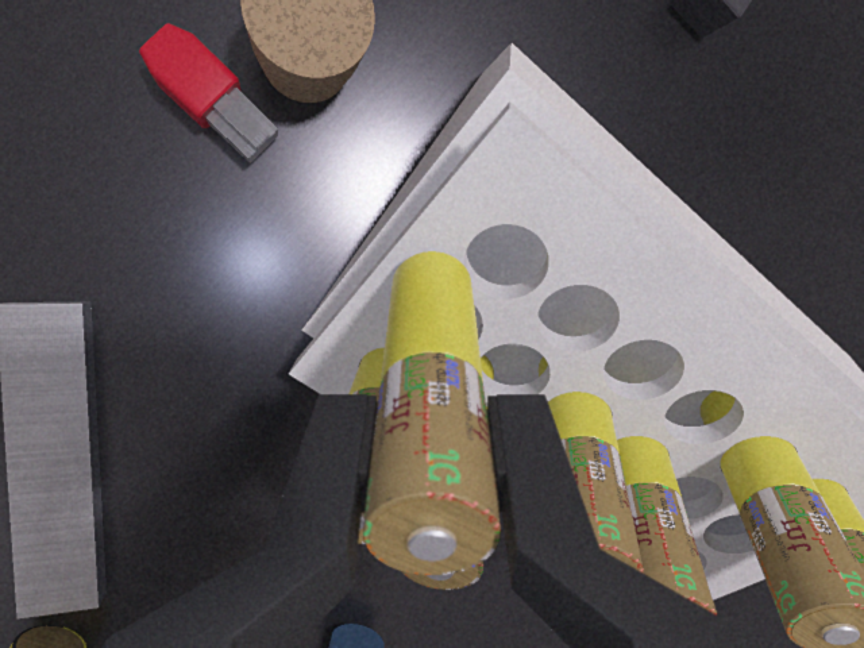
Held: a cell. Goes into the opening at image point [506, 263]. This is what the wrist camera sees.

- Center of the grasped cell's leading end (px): (431,285)
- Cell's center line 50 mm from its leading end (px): (431,452)
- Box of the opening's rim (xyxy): [464, 224, 548, 299]
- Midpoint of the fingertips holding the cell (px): (431,415)
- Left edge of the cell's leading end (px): (392,282)
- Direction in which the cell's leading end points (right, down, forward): [0.00, -0.57, 0.82]
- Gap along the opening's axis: 0.12 cm
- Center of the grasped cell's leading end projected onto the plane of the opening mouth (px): (432,283)
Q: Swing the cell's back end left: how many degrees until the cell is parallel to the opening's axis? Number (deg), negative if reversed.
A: 7
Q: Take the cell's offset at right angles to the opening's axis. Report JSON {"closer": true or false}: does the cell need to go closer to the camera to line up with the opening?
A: {"closer": true}
